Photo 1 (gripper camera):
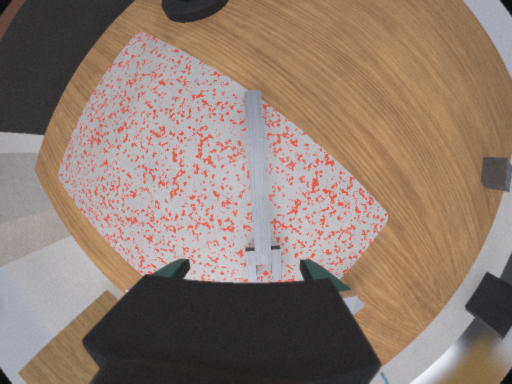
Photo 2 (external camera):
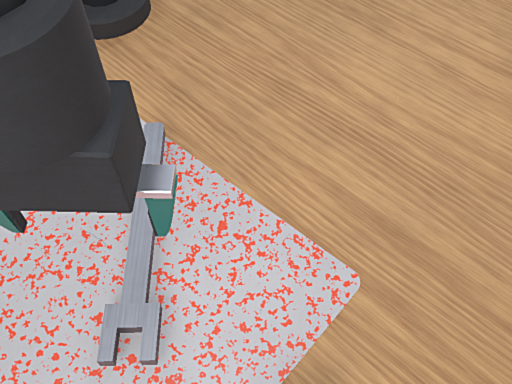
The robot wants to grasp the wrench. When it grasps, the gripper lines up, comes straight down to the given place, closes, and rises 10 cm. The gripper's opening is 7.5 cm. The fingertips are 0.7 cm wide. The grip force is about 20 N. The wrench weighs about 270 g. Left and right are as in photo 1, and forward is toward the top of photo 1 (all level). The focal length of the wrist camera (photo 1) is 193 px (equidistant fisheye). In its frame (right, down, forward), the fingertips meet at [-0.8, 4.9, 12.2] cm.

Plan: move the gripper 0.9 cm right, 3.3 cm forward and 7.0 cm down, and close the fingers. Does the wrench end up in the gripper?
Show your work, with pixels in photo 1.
Open fingertips: [219, 200] and [295, 199]
Their height above the table: 0.3 cm
Way in: clear.
The fingers overlap it by 0.6 cm from their tips.
Width at the pads: 1.5 cm
Once gripped, the pads press on it head-on.
Weight: about 270 g
Center of mass: [259, 199], 0.0 cm horizontally from the middle of where it's gripped
The pads can hold that.
Answer: Yes
